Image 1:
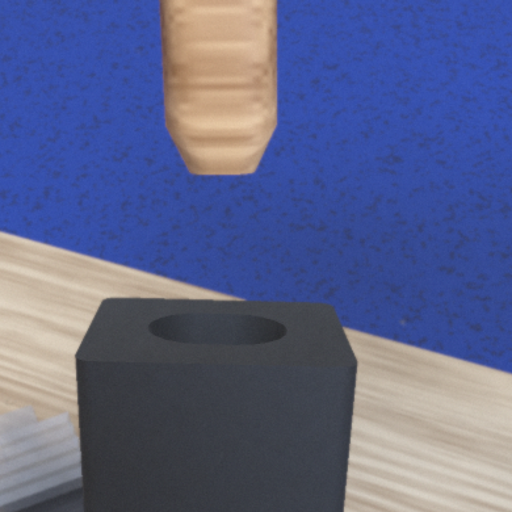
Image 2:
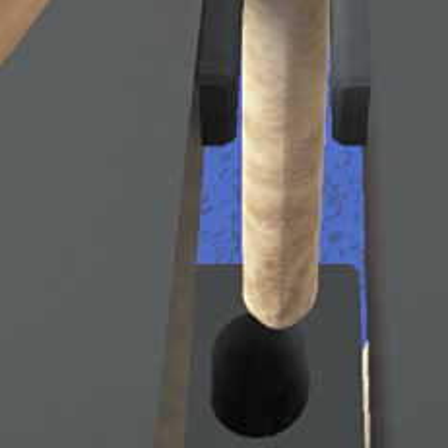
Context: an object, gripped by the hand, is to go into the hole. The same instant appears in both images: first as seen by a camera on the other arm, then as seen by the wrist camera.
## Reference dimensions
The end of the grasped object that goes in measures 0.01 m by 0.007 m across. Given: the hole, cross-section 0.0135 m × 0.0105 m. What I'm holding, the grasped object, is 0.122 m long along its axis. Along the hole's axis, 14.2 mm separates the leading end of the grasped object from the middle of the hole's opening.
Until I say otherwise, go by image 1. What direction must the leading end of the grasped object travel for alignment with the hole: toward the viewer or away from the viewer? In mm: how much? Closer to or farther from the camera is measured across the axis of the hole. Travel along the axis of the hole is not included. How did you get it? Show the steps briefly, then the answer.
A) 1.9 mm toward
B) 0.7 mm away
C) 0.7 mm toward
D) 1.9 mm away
Image 1: leading end at (222, 171), hole at (217, 328)
Image 2: leading end at (279, 300), hole at (259, 372)
Let g be the gap along the axis, d the offset away from image 1's camera, and s the offset to the right in image 1
s ≈ 0.1 mm
In image 1 it looks 14.1 mm out along the axis: 0.96 g + 0.28 d = 14.1
In image 2 it looks 1.9 mm across the axis (right is positive): 1.0 d - 0.03 s = 1.9
Solving: g = 14.1 mm, d = 1.9 mm
So: A

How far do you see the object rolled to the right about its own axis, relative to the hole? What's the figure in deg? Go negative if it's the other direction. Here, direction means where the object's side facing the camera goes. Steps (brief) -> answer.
Across its leading end, its midline runs from (189, 172) to (254, 171)
Matched to the hole, that would run from (189, 172) to (254, 171)
So it's rolled about 0°
So: 0

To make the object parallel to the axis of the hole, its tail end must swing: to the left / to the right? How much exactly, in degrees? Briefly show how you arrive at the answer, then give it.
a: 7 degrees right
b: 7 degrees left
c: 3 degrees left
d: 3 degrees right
Leading end at (222, 171)
10 mm back along its center line: (219, 50)
If it were straight, that would be at (224, 50)
The difference has a component of 5.3 px to the left
At about 11.55 px/mm, that's 5.3 / 11.55 = 0.5 mm
Its tail end leans asin(0.5 / 10) = 3° that way, so its leading end points to the right
So: d
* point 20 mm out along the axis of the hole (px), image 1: (222, 103)
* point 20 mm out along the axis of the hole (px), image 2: (260, 265)
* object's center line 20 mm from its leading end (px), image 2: (282, 169)
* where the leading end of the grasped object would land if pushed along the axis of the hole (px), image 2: (278, 373)
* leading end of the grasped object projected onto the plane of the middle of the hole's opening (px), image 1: (219, 322)

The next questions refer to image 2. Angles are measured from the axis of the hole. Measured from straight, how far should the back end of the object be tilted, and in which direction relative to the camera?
3°, toward the camera

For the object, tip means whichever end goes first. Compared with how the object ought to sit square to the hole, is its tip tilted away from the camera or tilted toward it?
Toward it
